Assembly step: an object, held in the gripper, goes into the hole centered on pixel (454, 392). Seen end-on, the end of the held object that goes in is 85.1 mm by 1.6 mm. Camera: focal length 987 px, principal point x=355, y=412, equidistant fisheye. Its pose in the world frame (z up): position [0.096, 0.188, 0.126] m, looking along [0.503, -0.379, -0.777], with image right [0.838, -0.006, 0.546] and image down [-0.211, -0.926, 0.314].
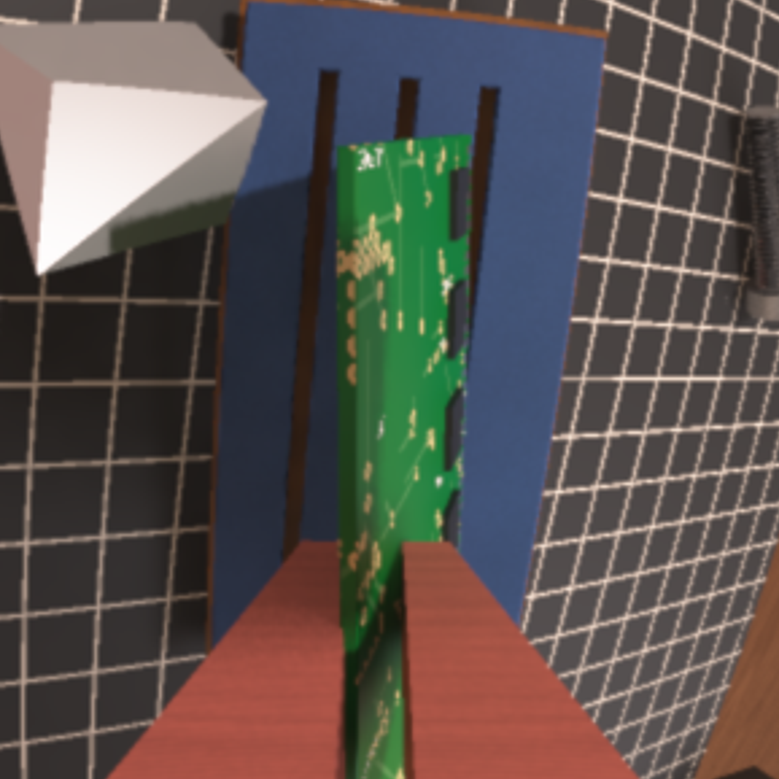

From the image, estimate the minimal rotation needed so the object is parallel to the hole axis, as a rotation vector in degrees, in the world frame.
[2, 13, 0]

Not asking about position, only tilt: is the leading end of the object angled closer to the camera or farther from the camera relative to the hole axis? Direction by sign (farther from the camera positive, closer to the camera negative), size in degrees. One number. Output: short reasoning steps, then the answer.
Leading end at x=458, y=440
50 mm back along its center line: x=382, y=604
If it were straight, that would be at x=504, y=622
The difference has a component of 40.7 px closer to the camera
At about 9.03 px/mm, that's 40.7 / 9.03 = 4.5 mm
Its back end leans asin(4.5 / 50) = 5° that way, so its leading end points farther from the camera
Final answer: 5

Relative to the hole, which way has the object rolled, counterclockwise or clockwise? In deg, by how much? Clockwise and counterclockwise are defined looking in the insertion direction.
counterclockwise, 5°

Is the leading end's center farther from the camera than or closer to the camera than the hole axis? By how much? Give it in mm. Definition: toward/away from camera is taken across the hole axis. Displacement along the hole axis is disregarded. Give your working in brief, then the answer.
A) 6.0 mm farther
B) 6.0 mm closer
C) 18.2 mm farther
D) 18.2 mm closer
Leading end at x=458, y=440, hole at x=454, y=392
Gap along the axis ≈ 2.9 mm
Pushed straight in, it lands at x=456, y=433
Its miss has a component of 39.6 px farther from the camera
Scale that way ≈ 6.6 px/mm
Offset = 39.6 / 6.6 = 6.0 mm
Final answer: A

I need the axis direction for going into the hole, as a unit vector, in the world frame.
[0.55, -0.06, -0.83]

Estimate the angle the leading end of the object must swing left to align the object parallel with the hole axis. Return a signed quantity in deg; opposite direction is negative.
12

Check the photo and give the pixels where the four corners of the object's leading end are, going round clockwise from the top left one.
x=459, y=149, x=471, y=149, x=453, y=684, x=443, y=683

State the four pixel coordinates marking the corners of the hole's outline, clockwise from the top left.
x=479, y=94, x=497, y=96, x=428, y=645, x=412, y=644

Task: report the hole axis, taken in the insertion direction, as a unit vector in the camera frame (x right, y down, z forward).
[0.01, -0.32, 0.95]

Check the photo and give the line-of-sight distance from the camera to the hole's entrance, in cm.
14.0 cm
